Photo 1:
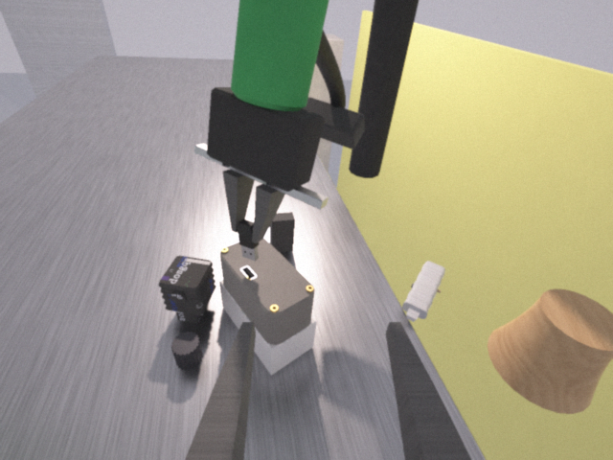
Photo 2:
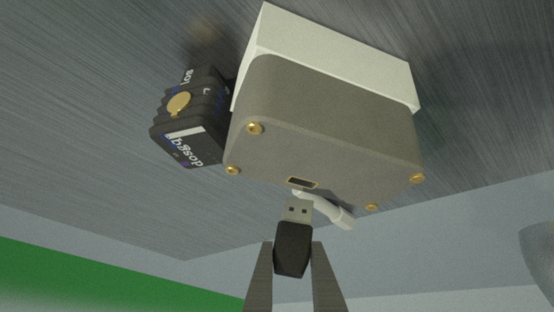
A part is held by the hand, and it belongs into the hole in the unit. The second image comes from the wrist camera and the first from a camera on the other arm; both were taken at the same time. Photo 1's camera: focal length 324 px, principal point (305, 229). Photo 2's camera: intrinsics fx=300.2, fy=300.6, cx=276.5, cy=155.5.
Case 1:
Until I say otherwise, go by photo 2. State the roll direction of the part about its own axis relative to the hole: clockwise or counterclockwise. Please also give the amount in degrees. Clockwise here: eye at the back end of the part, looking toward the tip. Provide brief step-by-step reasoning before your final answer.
Across its tip, its midline runs from (285, 198) to (313, 203)
Matched to the hole, that would run from (286, 196) to (311, 205)
So it's rolled about 22° counterclockwise
So: 22° counterclockwise
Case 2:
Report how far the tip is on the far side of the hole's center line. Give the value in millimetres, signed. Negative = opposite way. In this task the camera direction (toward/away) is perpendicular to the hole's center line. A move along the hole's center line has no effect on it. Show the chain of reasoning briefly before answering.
Photo 2: tip at (299, 200), hole at (302, 182)
Photo 1: tip at (250, 257), hole at (248, 272)
Let g be the gap along the axis, d the offset away from photo 2's camera, and s the offset to the right in photo 2
s ≈ -0.9 mm
In photo 2 it looks 7.7 mm out along the axis: 0.86 g + 0.5 d = 7.7
In photo 1 it looks 11.2 mm out along the axis: 0.71 g - 0.56 d - 0.43 s = 11.2
Solving: g = 11.6 mm, d = -4.6 mm
So: -4.6
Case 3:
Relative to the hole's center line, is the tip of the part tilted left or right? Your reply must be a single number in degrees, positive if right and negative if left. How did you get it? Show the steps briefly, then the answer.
Tip at (299, 200)
30 mm back along its center line: (288, 272)
If it were straight, that would be at (296, 274)
The difference has a component of 8.6 px left
At about 2.73 px/mm, that's 8.6 / 2.73 = 3.2 mm
Its back end leans asin(3.2 / 30) = 6° that way, so its tip points right
So: 6
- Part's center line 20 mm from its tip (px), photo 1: (248, 235)
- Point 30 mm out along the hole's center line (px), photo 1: (246, 242)
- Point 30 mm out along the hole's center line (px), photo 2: (300, 247)
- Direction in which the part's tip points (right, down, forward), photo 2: [0.18, -0.78, 0.60]
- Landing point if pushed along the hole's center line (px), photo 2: (300, 177)
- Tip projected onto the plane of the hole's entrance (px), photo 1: (251, 268)
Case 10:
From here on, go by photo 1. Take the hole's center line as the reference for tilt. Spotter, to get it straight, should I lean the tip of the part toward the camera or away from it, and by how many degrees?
Away from the camera, 6°
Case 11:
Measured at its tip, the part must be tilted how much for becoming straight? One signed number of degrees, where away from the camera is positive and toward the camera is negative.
+6°
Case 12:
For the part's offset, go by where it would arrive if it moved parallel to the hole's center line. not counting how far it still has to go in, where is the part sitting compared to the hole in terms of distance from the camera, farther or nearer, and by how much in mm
farther, 4.2 mm
